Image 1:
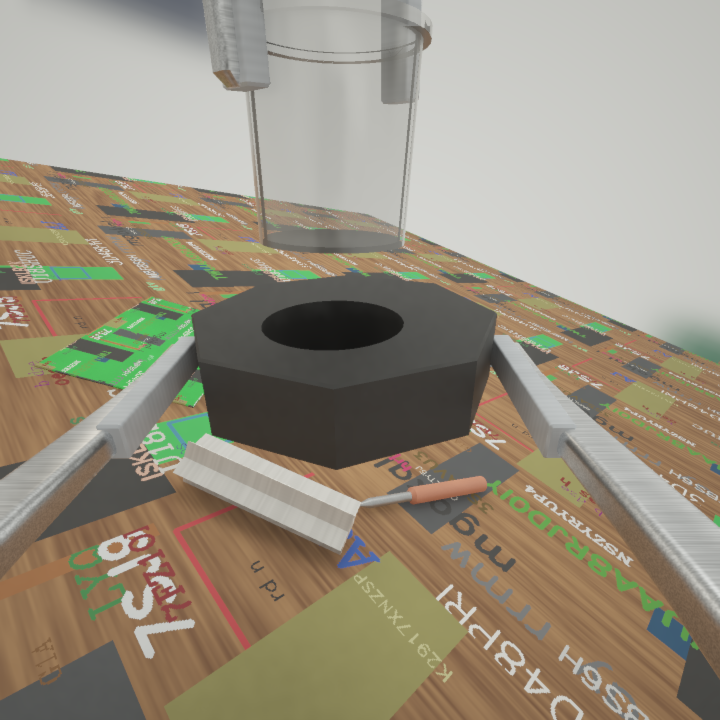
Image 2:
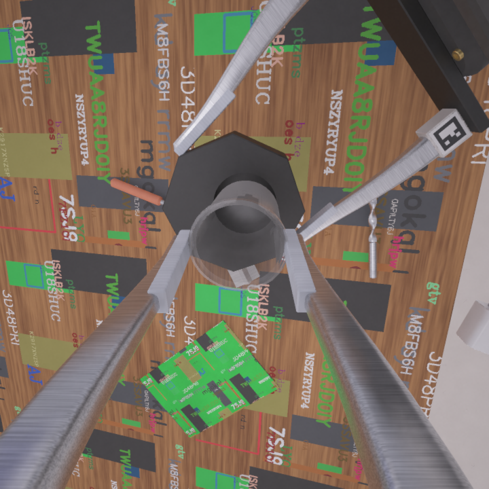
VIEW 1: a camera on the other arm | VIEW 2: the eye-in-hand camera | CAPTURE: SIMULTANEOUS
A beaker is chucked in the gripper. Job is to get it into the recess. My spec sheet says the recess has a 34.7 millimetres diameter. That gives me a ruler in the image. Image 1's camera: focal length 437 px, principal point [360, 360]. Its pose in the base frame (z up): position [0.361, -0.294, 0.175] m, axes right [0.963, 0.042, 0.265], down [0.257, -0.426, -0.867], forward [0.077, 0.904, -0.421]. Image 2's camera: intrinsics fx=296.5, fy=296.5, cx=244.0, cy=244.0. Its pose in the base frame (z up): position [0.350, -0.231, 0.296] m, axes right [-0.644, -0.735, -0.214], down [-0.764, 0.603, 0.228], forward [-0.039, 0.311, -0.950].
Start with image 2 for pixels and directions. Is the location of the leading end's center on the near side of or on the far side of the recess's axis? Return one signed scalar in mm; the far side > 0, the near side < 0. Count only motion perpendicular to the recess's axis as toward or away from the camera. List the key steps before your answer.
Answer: Image 2: leading end at [245, 212], recess at [244, 204]
Image 1: leading end at [332, 241], recess at [333, 321]
Let g be the gap along the axis, d the offset away from image 2's camera, and s the offset to the right in image 2
s ≈ 0.8 mm
In image 2 it looks 4.0 mm out along the axis: 0.31 g + 0.95 d - 0.01 s = 4.0
In image 1 it looks 17.7 mm out along the axis: 0.94 g + 0.28 d - 0.21 s = 17.7
Solving: g = 19.7 mm, d = -2.2 mm
Answer: -2.2

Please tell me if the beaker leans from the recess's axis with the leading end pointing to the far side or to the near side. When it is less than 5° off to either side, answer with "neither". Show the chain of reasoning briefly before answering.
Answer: Leading end at [245, 212]
30 mm back along its center line: [240, 238]
If it were straight, that would be at [243, 238]
The difference has a component of 0.6 px to the far side
At about 2.31 px/mm, that's 0.6 / 2.31 = 0.3 mm
Its tail end leans asin(0.3 / 30) = 1° that way, so its leading end points to the near side
Answer: neither

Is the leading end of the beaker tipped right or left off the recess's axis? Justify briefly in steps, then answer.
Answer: Leading end at [245, 212]
30 mm back along its center line: [240, 238]
If it were straight, that would be at [243, 238]
The difference has a component of 3.8 px left
At about 2.53 px/mm, that's 3.8 / 2.53 = 1.5 mm
Its tail end leans asin(1.5 / 30) = 3° that way, so its leading end points right
Answer: Right
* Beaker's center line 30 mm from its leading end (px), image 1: [332, 84]
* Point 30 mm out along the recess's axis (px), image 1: [328, 191]
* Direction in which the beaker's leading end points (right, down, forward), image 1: [-0.02, 0.92, 0.39]
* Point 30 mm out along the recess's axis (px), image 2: [243, 224]
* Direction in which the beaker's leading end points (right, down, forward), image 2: [0.08, -0.43, 0.90]
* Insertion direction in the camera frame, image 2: [0.03, -0.43, 0.90]
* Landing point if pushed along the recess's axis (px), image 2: [246, 200]
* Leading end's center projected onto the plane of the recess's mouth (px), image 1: [335, 325]
